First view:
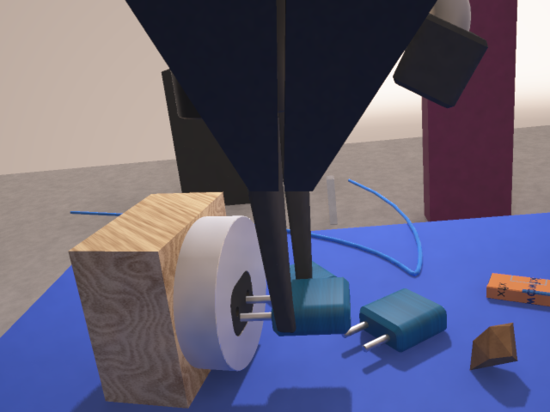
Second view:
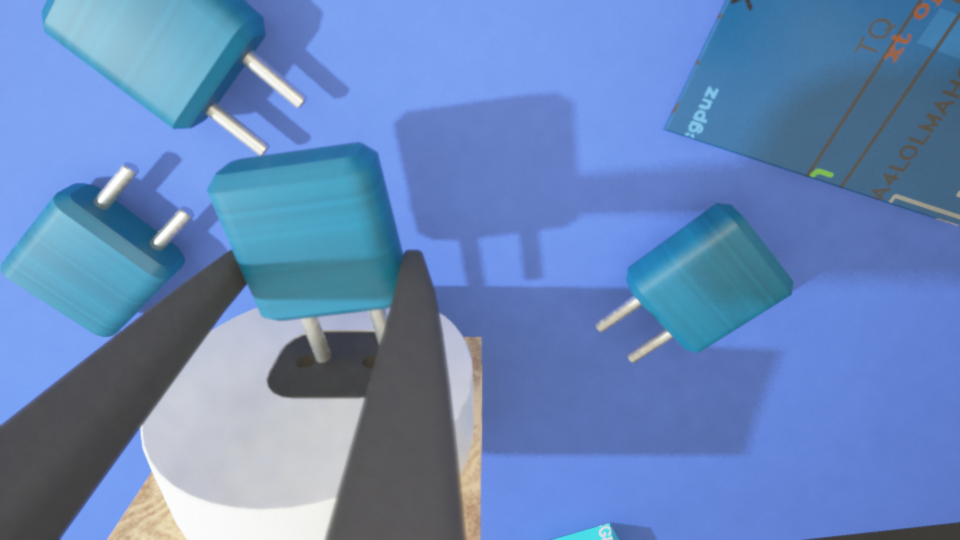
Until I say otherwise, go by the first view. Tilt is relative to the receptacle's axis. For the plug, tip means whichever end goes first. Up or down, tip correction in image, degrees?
Up 4°

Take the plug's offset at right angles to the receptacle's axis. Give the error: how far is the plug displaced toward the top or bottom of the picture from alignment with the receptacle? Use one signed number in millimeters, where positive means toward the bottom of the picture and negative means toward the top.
+3 mm

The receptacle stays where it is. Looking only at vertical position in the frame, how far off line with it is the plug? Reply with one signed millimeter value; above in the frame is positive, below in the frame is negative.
-3 mm

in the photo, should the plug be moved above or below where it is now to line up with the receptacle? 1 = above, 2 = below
1

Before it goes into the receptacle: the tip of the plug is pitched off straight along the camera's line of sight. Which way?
Toward the lens

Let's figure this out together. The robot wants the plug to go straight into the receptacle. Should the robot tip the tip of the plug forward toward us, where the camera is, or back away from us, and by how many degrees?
Back away from us, 7 degrees.

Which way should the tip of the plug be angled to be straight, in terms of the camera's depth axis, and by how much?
Away from the camera, 7°

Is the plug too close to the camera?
Yes.

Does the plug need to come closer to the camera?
No.
